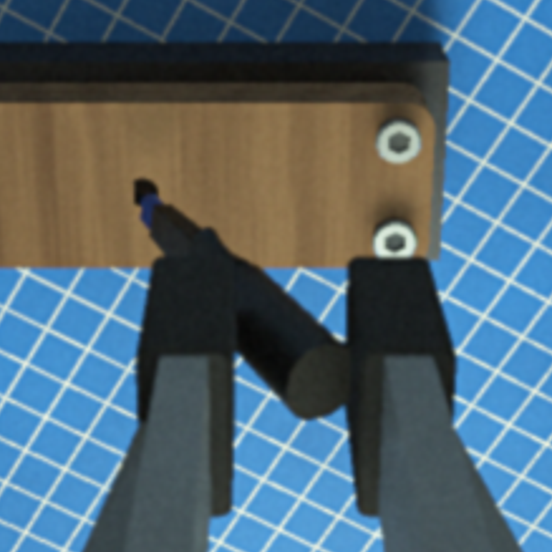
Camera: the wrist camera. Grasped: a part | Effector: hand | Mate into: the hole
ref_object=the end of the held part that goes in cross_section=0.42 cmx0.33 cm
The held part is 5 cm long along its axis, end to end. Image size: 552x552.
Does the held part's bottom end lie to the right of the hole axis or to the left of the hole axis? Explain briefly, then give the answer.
Tip at [148, 208], hole at [143, 192]
Gap along the axis ≈ 6.4 mm
Pushed straight in, it lands at [152, 189]
Its miss has a component of 8.0 px to the right
Scale that way ≈ 6.64 px/mm
Offset = 8.0 / 6.64 = 1.2 mm
Answer: right
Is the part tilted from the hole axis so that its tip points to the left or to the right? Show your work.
Tip at [148, 208]
50 mm back along its center line: [321, 381]
If it were straight, that would be at [106, 417]
The difference has a component of 206.5 px to the right
At about 9.31 px/mm, that's 206.5 / 9.31 = 22.2 mm
Its back end leans asin(22.2 / 50) = 26° that way, so its tip points to the left
Answer: left
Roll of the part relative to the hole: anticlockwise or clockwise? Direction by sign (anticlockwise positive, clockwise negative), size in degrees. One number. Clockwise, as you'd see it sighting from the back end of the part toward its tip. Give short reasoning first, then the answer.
Across its tip, its midline runs from [146, 221] to [149, 194]
Matched to the hole, that would run from [148, 221] to [147, 194]
So it's rolled about 9° clockwise
Answer: -9
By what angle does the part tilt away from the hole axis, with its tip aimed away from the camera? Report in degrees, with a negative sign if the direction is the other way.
7
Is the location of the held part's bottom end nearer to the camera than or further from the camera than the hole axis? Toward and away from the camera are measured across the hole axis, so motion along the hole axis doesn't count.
nearer
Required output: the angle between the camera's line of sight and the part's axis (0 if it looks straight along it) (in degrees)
32°
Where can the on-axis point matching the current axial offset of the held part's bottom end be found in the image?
[139, 211]
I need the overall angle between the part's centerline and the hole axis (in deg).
27°
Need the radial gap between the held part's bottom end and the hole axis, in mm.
1.4 mm
